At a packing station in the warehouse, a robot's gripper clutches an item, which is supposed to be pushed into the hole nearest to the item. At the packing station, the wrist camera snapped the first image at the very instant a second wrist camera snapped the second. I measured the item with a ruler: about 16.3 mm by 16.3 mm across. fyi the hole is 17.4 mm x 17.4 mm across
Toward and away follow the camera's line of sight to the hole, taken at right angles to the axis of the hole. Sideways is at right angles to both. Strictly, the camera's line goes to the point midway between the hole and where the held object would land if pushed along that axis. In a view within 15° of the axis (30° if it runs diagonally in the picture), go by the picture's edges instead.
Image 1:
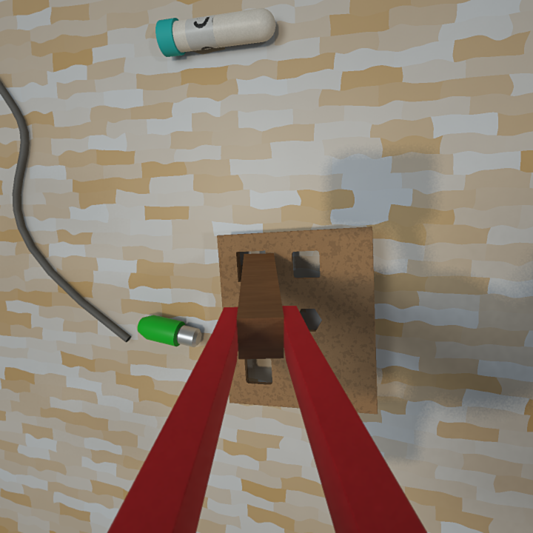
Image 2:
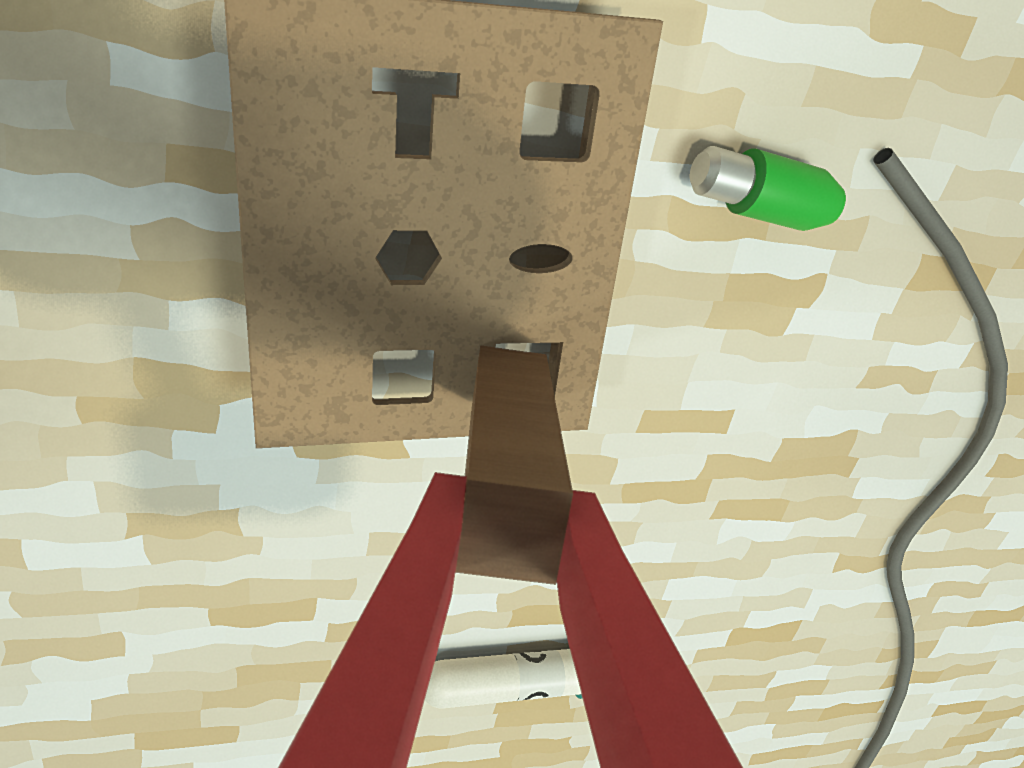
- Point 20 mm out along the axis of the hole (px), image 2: x=548, y=416
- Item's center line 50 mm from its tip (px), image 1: x=260, y=306
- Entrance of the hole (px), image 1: x=251, y=266

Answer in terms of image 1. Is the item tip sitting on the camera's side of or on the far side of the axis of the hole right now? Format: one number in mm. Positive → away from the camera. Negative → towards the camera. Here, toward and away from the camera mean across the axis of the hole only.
-5.1

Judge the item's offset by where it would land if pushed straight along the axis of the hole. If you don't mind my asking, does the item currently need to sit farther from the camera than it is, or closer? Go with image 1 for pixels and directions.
farther
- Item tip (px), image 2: x=508, y=381

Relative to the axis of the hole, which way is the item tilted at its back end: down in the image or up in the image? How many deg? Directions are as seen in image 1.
Down, 17°

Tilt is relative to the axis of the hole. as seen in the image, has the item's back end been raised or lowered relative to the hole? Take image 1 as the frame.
it's been lowered.
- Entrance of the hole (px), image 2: x=526, y=373

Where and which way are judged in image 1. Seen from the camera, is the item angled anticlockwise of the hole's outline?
No
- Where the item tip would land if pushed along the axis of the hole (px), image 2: x=504, y=373
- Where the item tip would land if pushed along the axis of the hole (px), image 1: x=261, y=266
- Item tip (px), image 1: x=259, y=267
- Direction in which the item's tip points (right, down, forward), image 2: [-0.01, -0.31, 0.95]
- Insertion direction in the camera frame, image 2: [-0.25, -0.51, 0.82]
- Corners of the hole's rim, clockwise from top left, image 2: x=496, y=343, x=563, y=342, x=554, y=401, x=489, y=404

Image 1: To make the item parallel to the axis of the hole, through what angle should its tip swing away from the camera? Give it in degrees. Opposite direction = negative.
-9

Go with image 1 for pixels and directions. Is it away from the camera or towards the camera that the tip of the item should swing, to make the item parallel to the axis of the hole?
Towards
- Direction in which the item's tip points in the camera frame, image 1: [-0.01, -0.31, 0.95]
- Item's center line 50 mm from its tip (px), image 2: x=510, y=464
